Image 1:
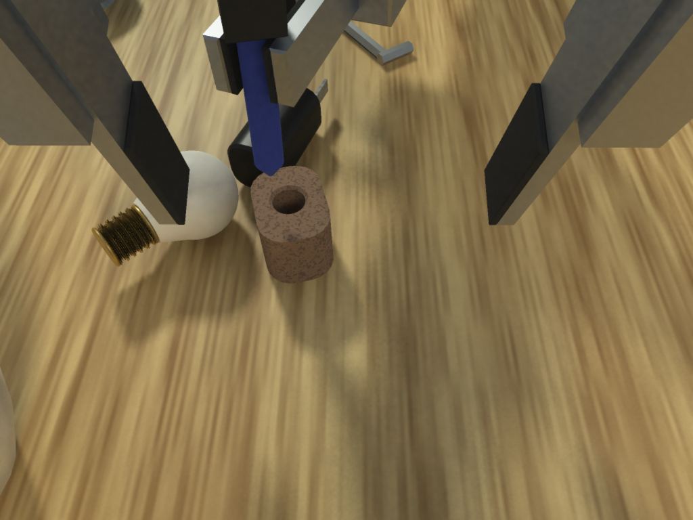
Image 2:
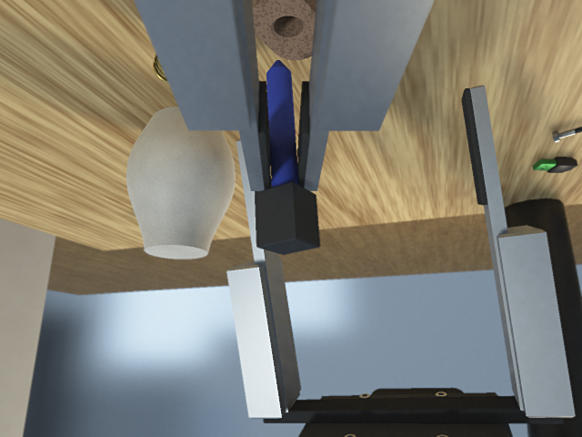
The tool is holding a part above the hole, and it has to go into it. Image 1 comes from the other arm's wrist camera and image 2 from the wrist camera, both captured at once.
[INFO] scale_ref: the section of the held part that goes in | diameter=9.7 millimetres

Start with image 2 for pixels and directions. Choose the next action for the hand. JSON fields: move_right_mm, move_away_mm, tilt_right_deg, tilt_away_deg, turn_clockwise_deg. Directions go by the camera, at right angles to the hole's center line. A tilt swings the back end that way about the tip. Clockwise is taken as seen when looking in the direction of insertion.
{"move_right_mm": 4.0, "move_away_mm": -2.3, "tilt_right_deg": -3, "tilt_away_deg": 0, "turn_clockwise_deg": 0}
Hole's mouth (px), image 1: (288, 199)
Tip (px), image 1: (270, 173)
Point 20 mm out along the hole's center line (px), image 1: (282, 158)
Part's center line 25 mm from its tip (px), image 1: (263, 115)
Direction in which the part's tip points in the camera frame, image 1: [-0.02, 0.58, 0.81]
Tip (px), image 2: (278, 61)
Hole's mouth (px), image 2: (288, 29)
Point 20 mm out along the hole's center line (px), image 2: (288, 72)
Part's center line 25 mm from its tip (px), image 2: (281, 118)
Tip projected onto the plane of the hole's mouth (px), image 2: (278, 33)
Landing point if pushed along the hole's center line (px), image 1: (275, 201)
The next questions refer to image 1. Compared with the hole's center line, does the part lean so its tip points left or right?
Left
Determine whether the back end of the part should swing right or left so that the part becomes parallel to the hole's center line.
Left
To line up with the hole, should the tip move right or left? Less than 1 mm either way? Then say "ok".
Right
